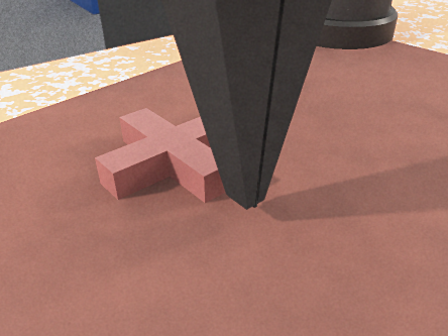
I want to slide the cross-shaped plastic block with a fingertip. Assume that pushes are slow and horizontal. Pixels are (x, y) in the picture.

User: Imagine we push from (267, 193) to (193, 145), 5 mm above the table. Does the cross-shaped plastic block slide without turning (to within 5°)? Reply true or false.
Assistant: false
